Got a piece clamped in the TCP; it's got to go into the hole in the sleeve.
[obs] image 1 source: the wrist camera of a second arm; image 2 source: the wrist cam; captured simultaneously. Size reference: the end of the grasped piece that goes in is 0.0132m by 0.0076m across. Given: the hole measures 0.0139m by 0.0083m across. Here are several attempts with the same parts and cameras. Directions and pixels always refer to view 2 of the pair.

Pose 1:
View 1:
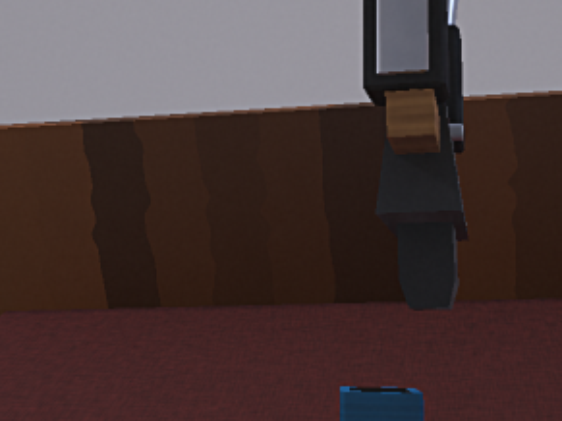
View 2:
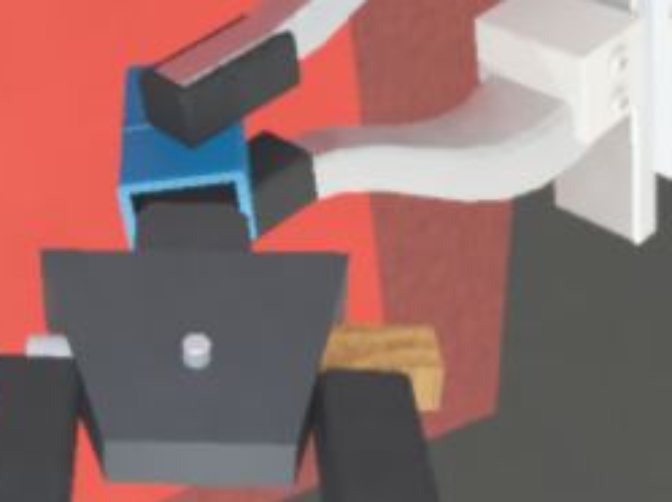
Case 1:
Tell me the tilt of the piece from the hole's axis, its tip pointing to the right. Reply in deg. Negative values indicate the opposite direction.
0
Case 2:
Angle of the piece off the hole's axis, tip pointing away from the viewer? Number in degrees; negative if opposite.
-1
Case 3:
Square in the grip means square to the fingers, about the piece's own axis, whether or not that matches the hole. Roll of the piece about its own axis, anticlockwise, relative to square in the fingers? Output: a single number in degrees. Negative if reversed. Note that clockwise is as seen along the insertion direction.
+2
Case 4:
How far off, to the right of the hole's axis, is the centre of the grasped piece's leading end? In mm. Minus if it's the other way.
+0.5
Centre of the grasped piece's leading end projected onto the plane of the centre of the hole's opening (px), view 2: (189,165)

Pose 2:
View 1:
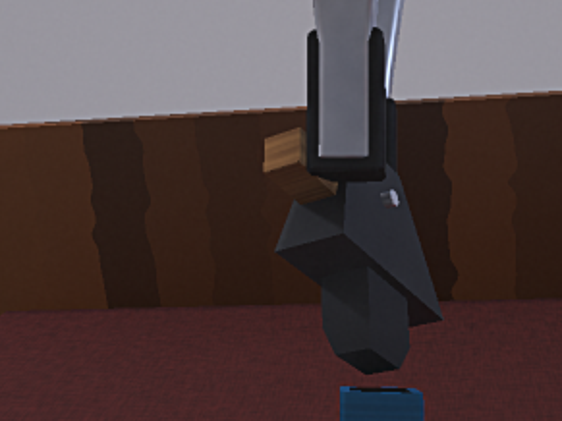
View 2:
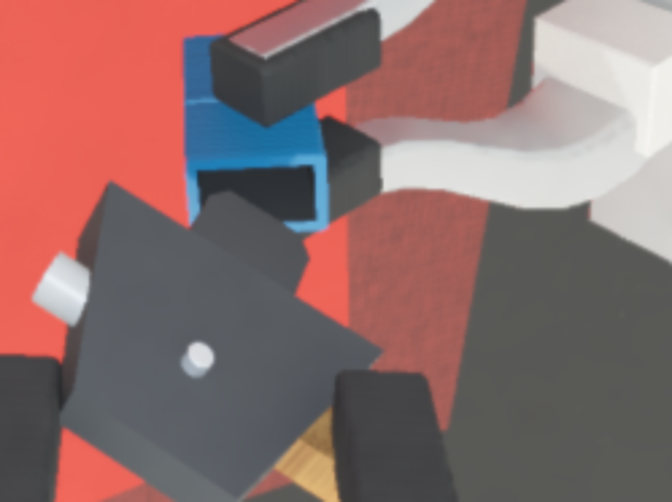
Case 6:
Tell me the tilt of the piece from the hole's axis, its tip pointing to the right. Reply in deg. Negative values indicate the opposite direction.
+21
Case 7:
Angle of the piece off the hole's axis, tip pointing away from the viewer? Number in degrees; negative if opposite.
-1
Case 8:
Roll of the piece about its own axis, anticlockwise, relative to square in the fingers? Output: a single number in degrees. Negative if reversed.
-22
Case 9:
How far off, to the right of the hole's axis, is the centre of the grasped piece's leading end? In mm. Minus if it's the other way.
-0.5
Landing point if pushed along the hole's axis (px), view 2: (253,206)

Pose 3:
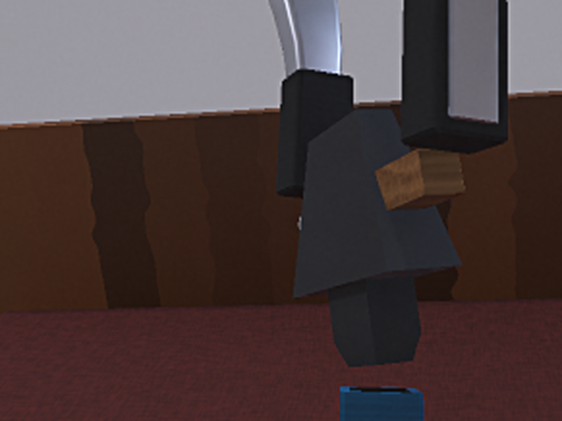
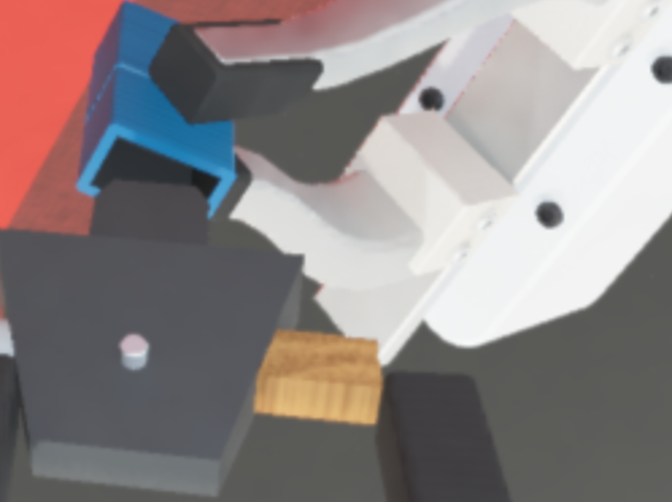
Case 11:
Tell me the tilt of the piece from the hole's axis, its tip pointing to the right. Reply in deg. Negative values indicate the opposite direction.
+3
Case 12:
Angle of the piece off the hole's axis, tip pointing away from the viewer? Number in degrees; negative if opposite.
-7
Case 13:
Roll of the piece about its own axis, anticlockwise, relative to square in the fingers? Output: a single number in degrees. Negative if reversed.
0
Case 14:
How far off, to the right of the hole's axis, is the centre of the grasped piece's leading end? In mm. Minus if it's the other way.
0.0
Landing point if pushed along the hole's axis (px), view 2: (155,181)

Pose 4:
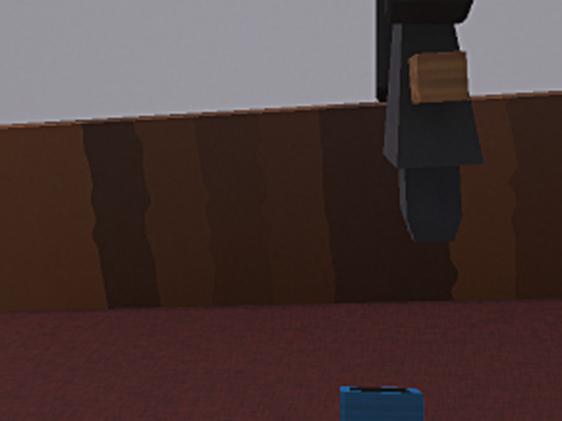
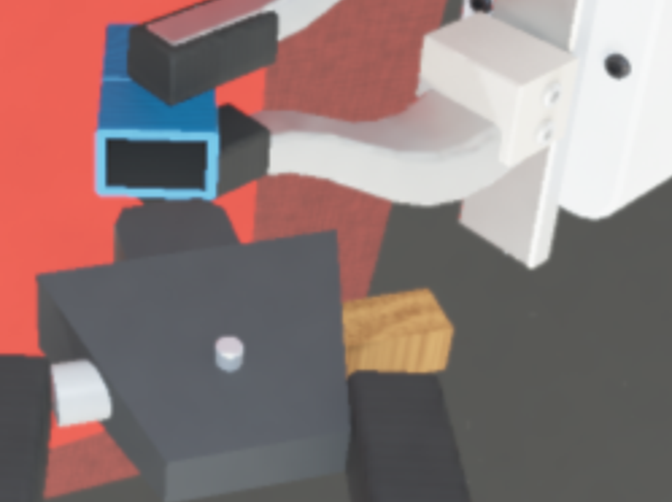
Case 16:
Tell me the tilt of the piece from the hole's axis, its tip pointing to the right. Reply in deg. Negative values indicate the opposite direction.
-15
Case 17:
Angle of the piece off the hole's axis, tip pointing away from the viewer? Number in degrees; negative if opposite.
-3
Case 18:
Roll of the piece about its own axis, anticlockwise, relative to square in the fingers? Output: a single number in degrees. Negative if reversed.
0
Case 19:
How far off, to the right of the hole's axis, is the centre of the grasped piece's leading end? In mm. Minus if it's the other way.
+0.6
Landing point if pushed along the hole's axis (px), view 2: (161,118)

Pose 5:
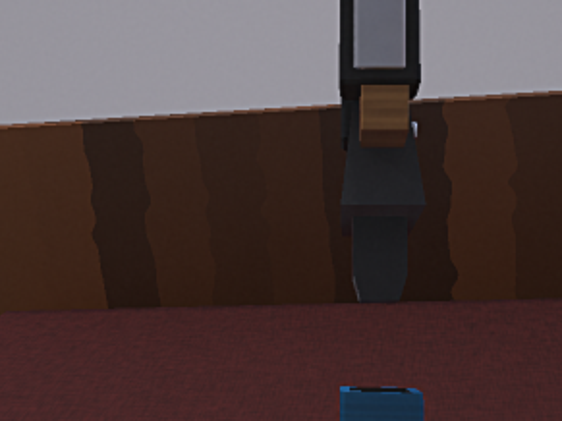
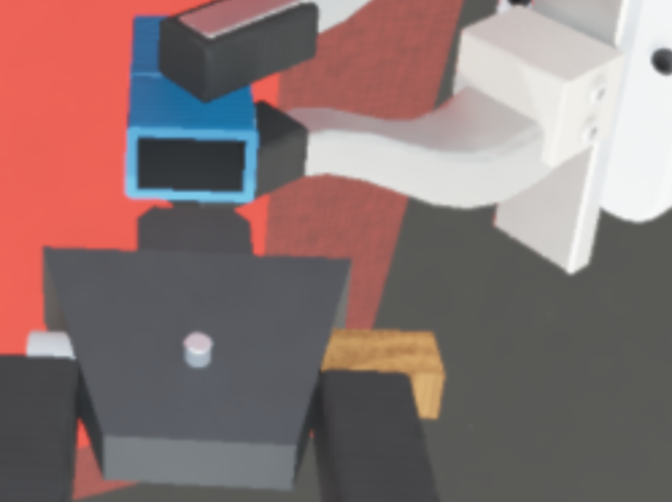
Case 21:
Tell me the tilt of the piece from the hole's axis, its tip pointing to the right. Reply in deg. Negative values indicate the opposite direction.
0
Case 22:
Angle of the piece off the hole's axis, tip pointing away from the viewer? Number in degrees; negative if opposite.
0
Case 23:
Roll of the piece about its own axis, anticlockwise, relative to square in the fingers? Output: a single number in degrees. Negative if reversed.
0
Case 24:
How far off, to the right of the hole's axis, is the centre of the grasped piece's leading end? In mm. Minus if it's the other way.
0.0
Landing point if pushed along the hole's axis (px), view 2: (190,165)

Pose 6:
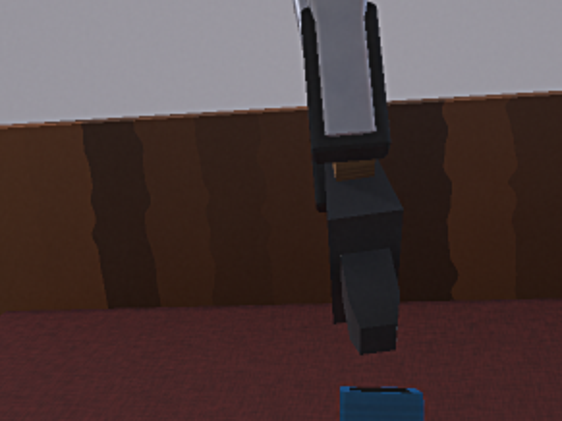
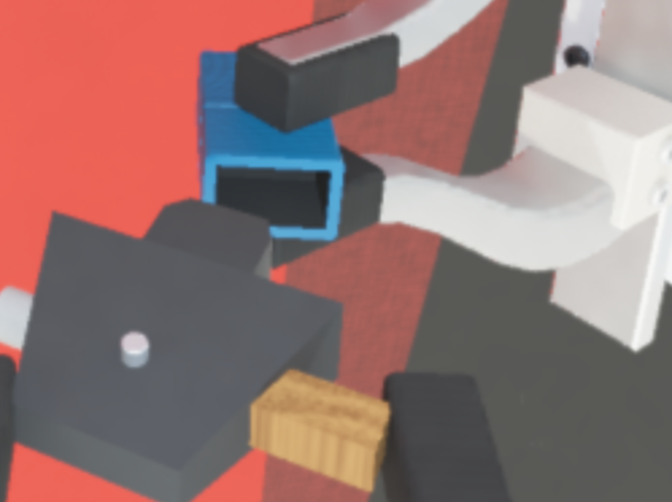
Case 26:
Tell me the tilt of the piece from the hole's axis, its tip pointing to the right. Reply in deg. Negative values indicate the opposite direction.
+25
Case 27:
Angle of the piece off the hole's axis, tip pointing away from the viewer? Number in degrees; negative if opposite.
-6
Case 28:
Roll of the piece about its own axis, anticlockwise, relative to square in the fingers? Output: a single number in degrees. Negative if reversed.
+2
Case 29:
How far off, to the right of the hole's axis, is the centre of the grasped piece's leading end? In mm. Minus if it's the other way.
-5.5
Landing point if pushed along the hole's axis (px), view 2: (225,194)
